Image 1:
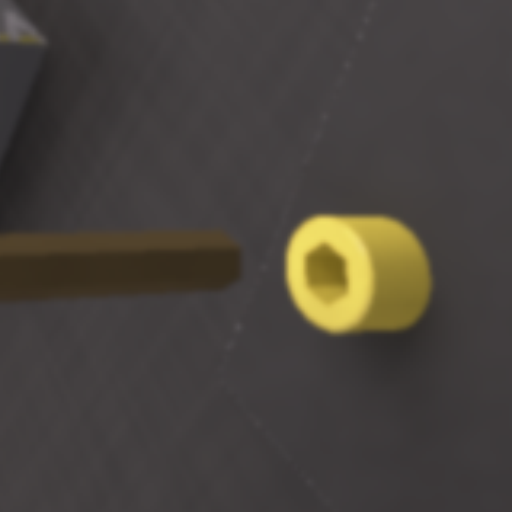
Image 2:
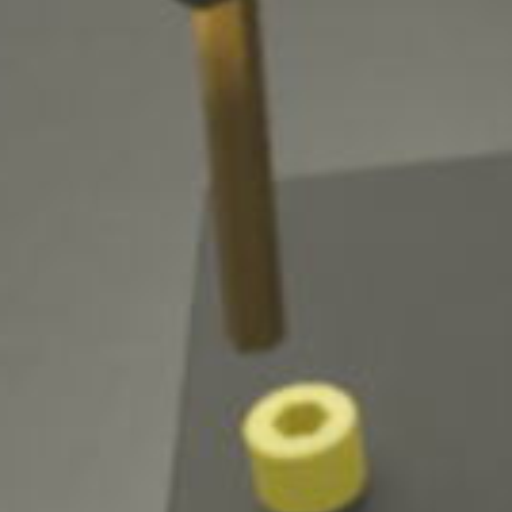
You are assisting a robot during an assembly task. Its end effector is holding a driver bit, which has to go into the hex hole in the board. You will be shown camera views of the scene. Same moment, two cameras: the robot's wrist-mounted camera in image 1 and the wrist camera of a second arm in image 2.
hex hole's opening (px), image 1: (325, 273)
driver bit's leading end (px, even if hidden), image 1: (224, 259)
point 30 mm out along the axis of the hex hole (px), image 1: (110, 276)
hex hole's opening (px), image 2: (300, 419)
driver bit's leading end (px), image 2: (256, 340)
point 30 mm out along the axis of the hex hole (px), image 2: (259, 205)
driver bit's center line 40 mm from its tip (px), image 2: (228, 24)
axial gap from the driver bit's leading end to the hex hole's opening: 12.2 mm
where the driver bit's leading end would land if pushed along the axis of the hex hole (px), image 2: (273, 424)
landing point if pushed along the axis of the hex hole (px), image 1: (306, 259)
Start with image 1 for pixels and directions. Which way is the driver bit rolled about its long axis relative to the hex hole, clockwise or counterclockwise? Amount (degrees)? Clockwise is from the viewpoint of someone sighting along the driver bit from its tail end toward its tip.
0 deg
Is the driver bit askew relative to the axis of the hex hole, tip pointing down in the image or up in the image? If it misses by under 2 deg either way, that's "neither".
neither
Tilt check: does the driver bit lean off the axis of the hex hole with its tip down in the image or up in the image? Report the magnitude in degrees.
up, 1 deg
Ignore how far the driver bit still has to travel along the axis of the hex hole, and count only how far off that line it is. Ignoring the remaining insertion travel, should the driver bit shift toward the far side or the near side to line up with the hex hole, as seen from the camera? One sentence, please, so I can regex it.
It should shift toward the near side.
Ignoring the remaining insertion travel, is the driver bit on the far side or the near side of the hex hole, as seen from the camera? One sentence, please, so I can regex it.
It is on the far side.
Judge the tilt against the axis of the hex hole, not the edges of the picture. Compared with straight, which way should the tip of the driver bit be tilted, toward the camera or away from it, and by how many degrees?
Toward the camera, 5°
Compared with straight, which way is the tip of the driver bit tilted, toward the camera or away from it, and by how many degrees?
Away from the camera, 5°
